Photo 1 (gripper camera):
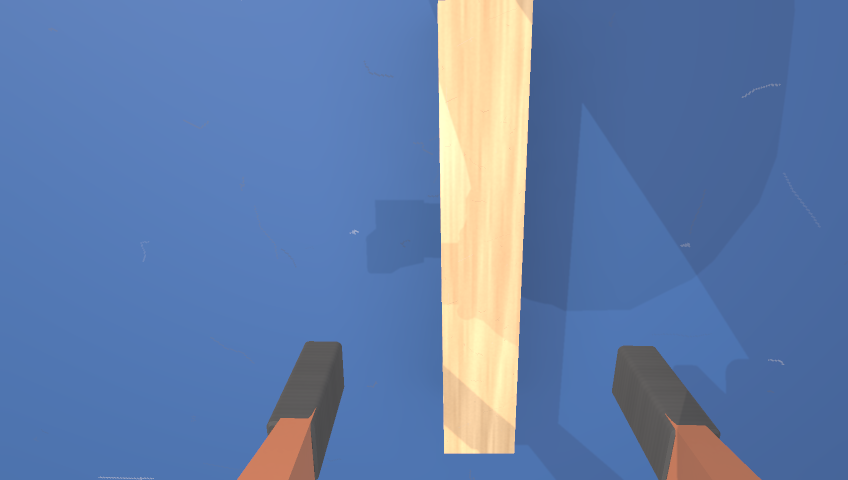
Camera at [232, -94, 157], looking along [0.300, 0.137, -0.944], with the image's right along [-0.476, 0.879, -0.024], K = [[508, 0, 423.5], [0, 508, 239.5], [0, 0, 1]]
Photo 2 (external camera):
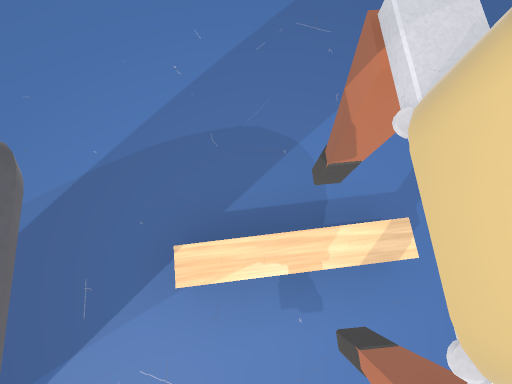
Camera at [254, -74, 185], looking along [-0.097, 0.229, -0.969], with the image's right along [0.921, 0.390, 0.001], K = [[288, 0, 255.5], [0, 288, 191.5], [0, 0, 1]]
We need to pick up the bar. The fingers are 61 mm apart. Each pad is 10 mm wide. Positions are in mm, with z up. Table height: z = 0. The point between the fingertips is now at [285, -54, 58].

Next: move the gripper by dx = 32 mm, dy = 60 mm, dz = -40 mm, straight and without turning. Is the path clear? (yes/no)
no
